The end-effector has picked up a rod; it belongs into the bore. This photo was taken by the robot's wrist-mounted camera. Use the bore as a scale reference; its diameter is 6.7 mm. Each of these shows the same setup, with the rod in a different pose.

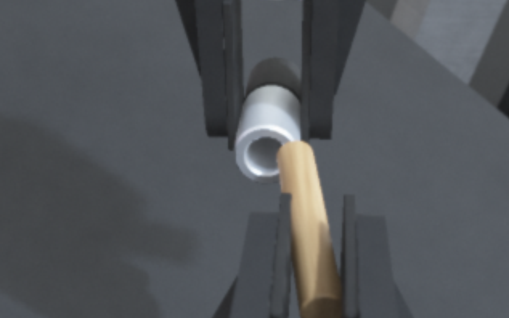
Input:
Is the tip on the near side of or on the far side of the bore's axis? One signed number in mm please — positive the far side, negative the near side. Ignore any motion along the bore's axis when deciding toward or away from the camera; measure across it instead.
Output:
-1.6
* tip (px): (294, 155)
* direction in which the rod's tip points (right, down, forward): [-0.06, -0.62, 0.78]

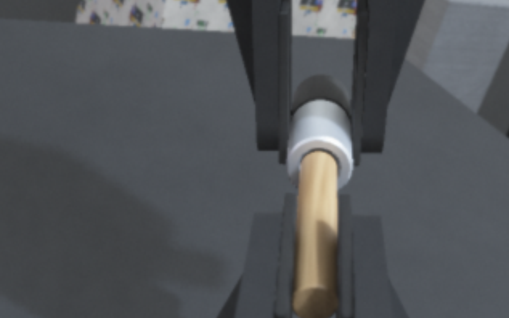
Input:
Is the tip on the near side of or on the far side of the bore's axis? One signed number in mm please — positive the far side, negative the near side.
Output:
-0.2
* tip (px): (318, 167)
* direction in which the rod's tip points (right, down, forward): [0.07, -0.55, 0.83]

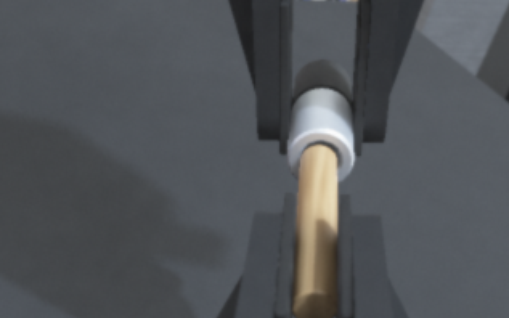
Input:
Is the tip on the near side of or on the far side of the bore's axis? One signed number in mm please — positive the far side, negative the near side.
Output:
0.0
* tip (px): (318, 160)
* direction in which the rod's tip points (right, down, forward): [0.07, -0.59, 0.80]

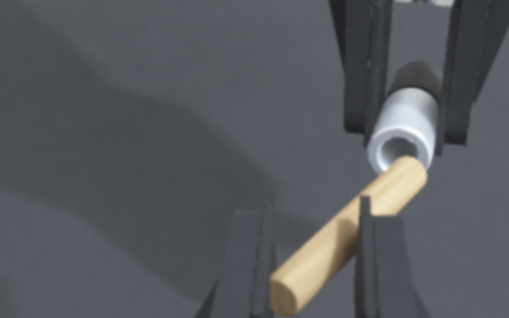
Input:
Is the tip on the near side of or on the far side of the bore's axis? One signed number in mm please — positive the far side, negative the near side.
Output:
-2.5
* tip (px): (409, 173)
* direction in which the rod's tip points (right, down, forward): [0.55, -0.49, 0.67]
